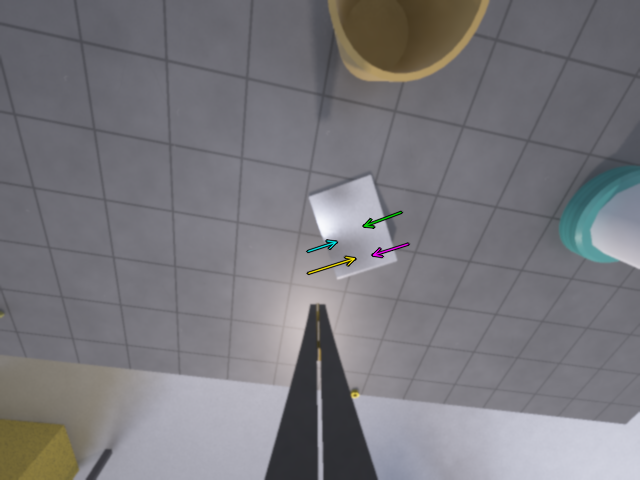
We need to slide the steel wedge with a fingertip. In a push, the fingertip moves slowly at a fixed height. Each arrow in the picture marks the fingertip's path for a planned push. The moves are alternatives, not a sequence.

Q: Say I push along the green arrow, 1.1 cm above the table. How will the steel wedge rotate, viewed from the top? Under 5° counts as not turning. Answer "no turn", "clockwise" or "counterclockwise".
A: counterclockwise

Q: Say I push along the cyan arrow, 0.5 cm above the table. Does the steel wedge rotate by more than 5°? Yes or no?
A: No
